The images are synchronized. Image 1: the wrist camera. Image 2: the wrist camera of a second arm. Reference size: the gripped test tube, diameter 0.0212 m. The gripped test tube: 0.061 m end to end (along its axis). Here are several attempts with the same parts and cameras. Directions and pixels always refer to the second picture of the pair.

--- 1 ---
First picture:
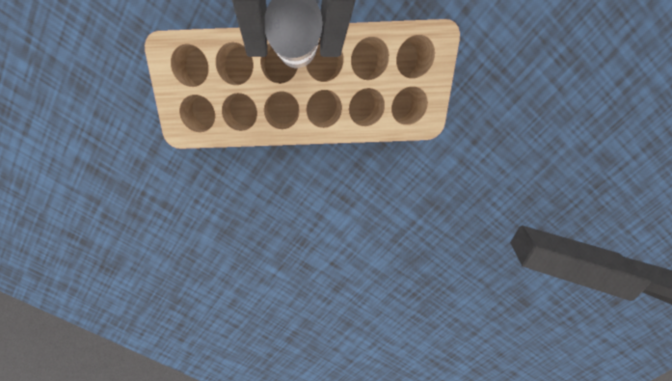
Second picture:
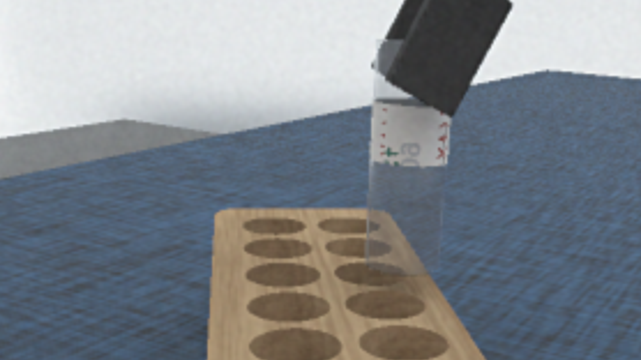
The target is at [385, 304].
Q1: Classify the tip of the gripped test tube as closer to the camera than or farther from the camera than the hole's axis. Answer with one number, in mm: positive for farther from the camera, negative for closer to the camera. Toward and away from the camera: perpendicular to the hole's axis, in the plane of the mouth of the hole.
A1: 16.6

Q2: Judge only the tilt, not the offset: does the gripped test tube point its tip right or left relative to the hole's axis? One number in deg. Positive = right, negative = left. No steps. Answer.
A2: -1
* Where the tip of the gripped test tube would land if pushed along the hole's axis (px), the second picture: [400, 284]

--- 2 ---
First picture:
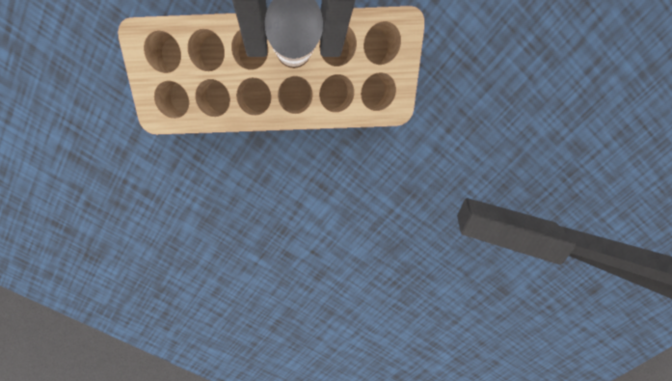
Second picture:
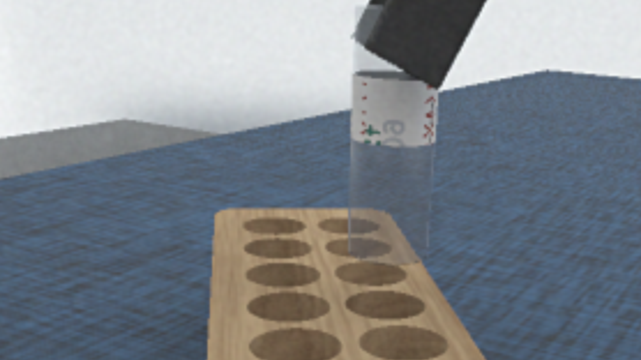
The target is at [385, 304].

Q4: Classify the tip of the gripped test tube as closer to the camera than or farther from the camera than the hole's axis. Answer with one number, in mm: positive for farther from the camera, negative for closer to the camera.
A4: 0.0

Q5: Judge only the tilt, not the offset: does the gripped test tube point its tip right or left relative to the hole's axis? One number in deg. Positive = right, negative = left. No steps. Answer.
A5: 0
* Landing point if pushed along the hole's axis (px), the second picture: [385, 304]

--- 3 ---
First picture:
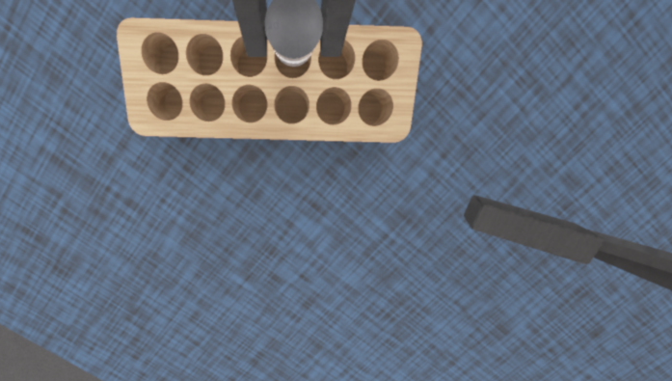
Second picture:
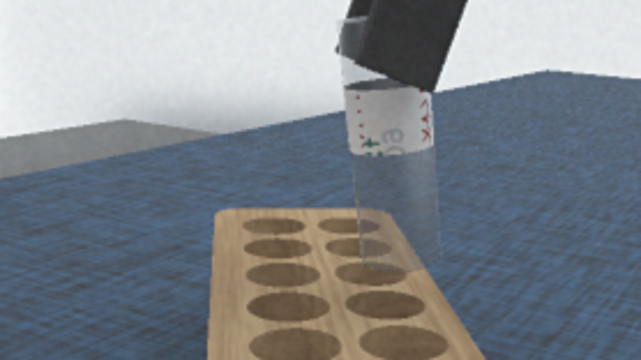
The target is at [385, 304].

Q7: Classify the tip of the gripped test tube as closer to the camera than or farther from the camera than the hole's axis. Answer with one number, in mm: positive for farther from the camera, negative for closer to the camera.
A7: 0.4

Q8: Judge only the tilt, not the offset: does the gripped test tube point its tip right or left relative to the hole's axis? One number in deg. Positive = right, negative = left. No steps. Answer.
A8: 8
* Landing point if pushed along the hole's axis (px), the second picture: [399, 304]

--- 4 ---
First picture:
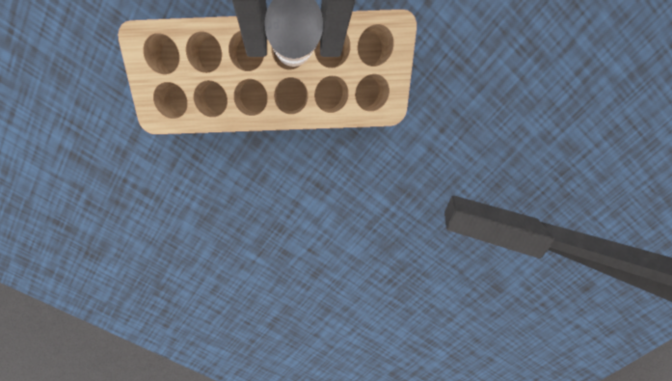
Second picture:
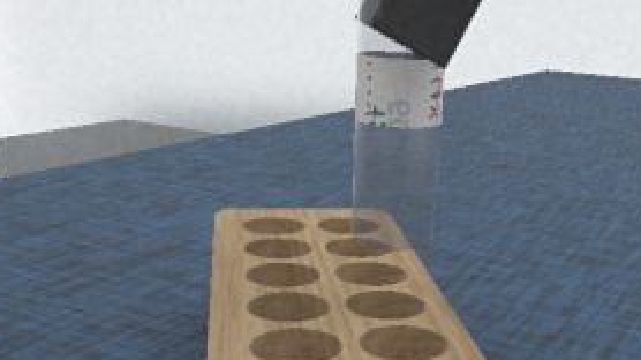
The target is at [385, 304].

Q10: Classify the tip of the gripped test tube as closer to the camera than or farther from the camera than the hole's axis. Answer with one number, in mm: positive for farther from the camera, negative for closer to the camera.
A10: -2.5

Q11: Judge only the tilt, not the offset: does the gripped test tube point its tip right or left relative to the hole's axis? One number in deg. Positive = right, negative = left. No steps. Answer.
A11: 0
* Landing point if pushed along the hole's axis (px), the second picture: [389, 308]

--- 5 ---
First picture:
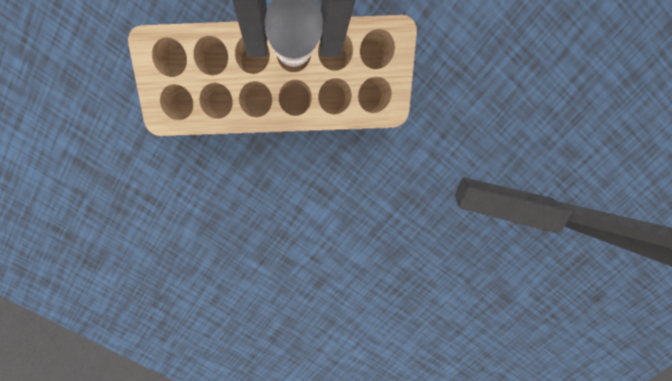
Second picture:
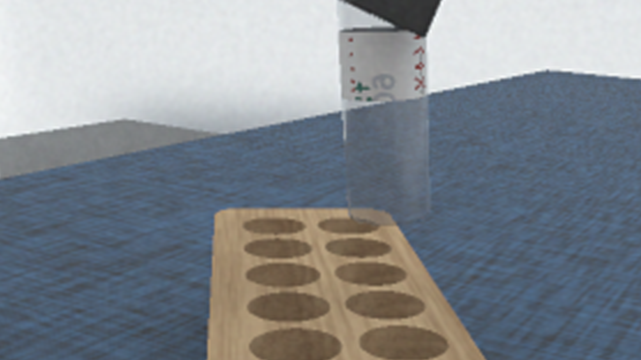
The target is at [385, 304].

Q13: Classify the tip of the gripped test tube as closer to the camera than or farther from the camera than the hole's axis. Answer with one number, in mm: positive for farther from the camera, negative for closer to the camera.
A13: 0.1

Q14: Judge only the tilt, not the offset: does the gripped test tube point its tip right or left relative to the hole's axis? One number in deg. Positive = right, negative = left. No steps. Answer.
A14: 5
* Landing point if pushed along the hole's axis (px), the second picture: [385, 304]

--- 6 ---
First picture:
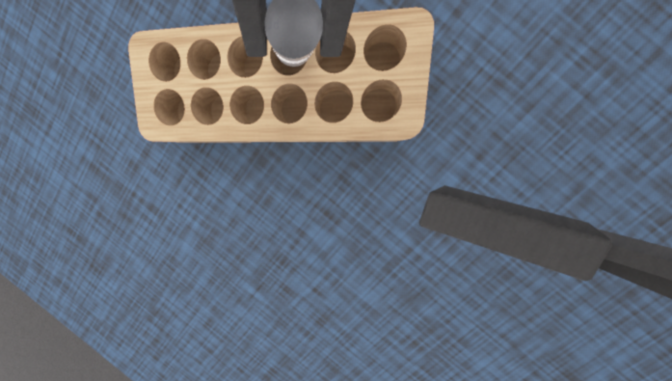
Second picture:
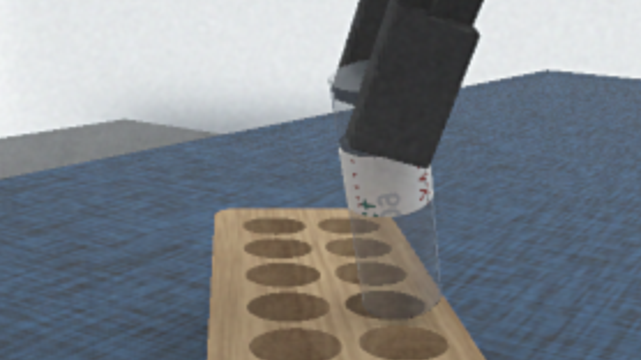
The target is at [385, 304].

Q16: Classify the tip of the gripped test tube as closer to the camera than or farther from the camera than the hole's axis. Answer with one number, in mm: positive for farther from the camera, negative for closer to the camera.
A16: -2.7

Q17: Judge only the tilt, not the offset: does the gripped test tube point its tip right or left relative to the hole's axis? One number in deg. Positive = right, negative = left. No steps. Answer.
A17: 8
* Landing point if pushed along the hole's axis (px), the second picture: [401, 308]
